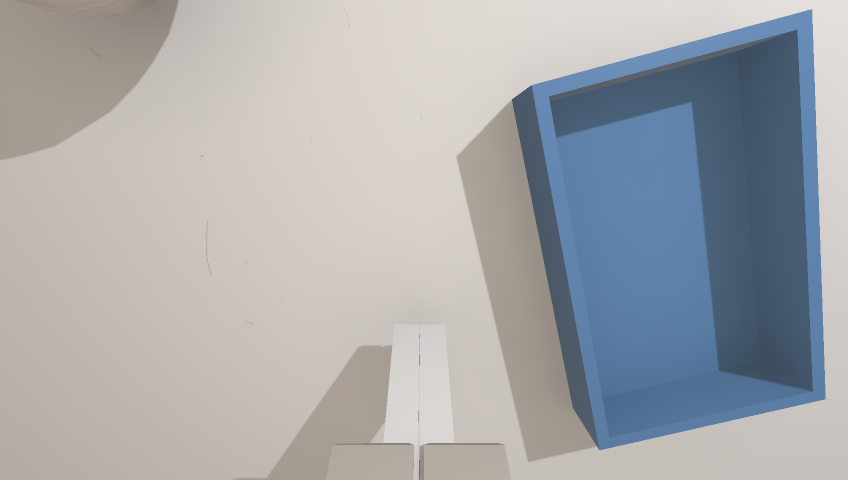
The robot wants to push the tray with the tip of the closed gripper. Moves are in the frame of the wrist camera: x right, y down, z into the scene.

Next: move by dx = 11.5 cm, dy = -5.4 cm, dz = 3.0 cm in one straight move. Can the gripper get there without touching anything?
No.

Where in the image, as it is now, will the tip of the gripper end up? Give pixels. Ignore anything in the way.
(693, 194)

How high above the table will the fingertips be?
-2.7 cm
